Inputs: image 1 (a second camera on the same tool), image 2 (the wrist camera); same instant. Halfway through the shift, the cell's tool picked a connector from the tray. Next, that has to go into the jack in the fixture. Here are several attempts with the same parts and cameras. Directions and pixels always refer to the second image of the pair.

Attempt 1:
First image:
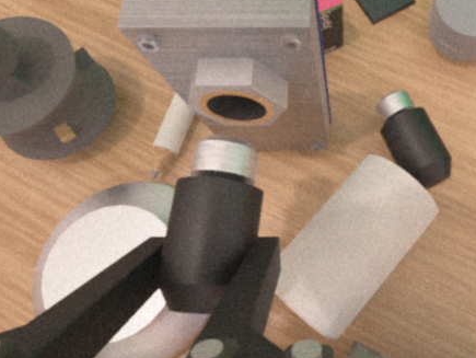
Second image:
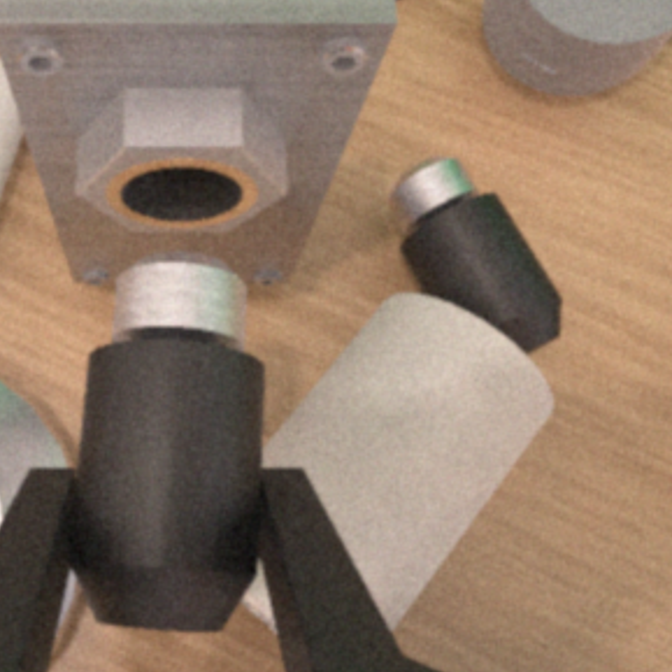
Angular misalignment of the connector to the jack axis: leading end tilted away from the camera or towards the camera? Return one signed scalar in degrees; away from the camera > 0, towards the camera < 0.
0.2
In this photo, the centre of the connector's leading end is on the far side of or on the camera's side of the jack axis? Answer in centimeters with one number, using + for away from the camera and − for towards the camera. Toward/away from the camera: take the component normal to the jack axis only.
-0.5
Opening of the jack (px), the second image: (181, 196)
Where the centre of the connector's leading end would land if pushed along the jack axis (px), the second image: (182, 181)

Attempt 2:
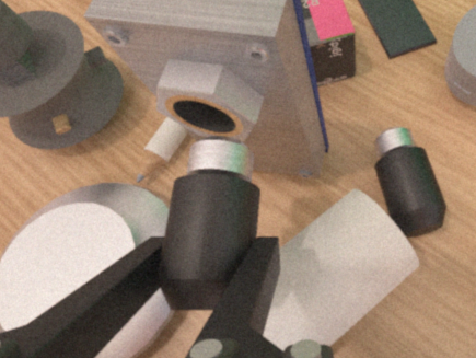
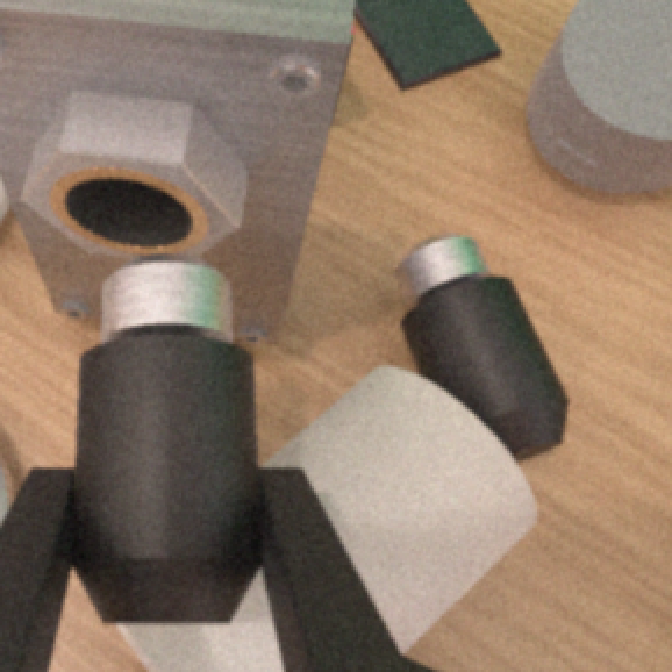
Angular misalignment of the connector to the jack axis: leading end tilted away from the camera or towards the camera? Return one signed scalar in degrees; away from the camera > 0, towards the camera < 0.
-0.6
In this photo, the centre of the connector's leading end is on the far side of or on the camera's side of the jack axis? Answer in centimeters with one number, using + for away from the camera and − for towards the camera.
0.3
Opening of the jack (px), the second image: (128, 214)
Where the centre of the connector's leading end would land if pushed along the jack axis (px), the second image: (174, 234)
